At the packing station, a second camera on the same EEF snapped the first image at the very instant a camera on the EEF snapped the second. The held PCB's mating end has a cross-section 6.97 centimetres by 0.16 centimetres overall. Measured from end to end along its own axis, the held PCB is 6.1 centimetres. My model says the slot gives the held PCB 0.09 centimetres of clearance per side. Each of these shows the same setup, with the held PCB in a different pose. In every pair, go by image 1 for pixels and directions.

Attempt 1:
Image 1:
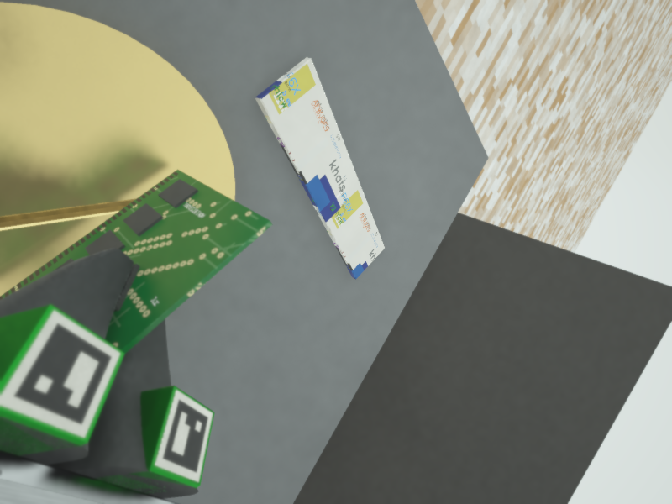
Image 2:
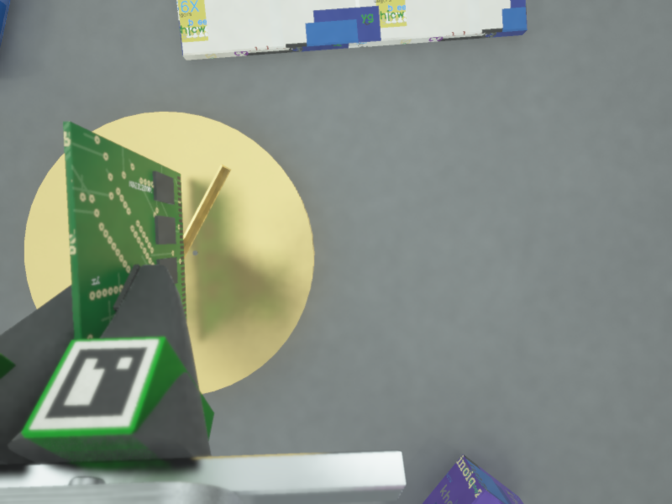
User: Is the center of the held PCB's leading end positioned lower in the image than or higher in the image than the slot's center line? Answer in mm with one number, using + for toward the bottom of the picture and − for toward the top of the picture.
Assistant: 4.2

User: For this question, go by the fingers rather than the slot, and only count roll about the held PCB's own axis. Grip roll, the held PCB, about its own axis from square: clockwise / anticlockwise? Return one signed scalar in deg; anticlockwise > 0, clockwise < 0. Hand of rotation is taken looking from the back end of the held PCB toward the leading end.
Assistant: 0

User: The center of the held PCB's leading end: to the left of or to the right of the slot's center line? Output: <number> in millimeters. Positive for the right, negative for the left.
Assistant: -5.5
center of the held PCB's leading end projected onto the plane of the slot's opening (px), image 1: (92, 223)

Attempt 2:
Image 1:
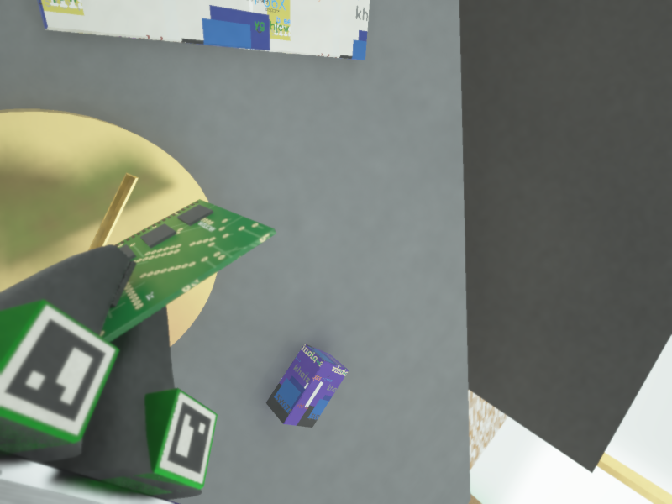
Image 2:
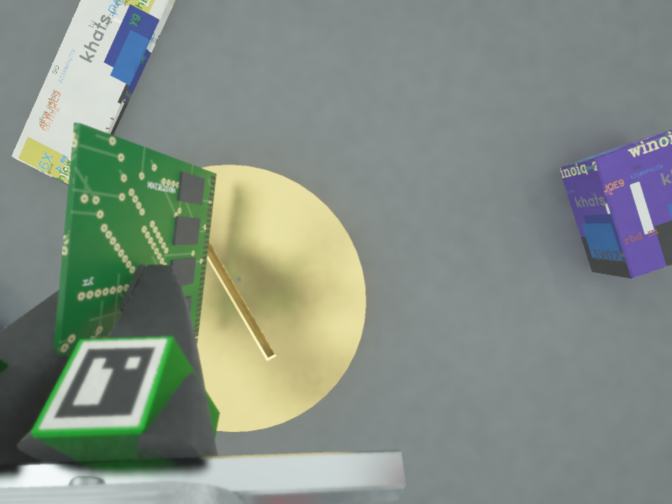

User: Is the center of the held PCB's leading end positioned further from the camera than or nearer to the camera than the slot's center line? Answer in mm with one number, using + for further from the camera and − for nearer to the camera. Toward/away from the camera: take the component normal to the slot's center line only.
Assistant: -7.0

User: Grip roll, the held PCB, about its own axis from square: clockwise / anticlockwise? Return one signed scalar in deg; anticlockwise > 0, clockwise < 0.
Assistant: -9

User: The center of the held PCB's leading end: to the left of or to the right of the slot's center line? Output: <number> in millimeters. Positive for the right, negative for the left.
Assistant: 8.8
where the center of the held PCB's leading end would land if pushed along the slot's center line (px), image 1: (106, 234)
